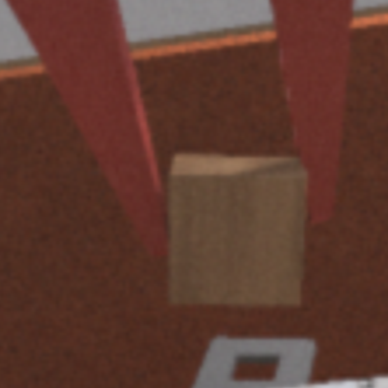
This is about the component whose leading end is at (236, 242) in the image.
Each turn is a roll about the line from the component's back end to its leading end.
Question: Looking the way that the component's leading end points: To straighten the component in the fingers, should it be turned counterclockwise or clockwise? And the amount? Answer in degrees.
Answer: clockwise, 13 degrees
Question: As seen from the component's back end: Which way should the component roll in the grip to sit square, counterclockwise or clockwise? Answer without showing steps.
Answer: clockwise
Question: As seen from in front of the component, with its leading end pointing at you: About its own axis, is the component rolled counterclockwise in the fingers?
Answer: no
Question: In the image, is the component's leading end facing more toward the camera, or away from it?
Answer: toward
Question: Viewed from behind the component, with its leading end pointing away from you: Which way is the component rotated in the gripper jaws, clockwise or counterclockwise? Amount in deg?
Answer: counterclockwise, 13 degrees
